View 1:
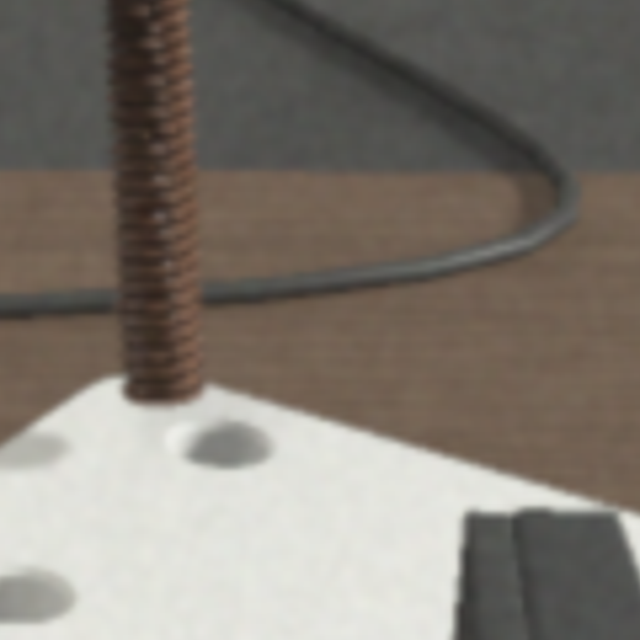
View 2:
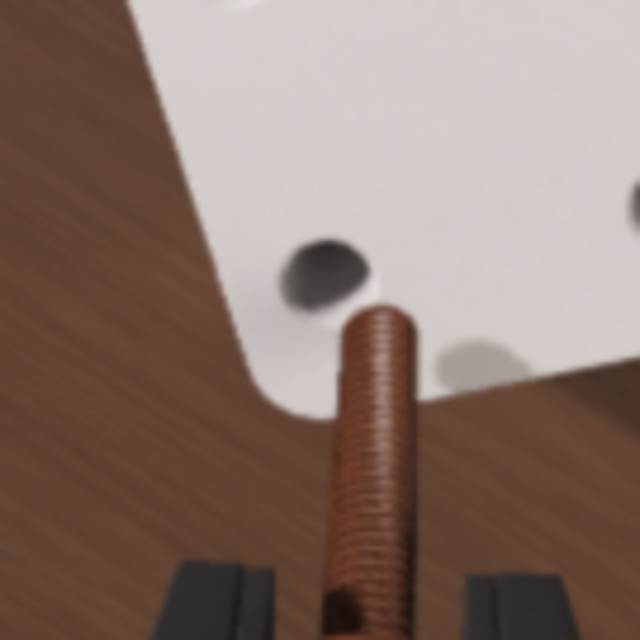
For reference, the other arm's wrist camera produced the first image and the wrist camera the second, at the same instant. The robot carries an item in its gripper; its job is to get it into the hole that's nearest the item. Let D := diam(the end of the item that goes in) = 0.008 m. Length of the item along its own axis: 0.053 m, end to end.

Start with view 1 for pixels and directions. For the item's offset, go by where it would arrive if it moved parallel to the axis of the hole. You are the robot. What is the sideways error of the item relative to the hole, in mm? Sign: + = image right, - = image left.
-5 mm

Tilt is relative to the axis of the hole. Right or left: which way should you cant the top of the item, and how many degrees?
Right, 7 degrees

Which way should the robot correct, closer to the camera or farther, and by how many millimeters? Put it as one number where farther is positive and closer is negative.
+2 mm

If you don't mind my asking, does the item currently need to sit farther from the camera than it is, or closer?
farther

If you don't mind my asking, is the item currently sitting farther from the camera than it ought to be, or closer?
closer

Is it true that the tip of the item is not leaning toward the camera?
No

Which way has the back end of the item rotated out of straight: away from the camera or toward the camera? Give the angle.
Away from the camera, 7°
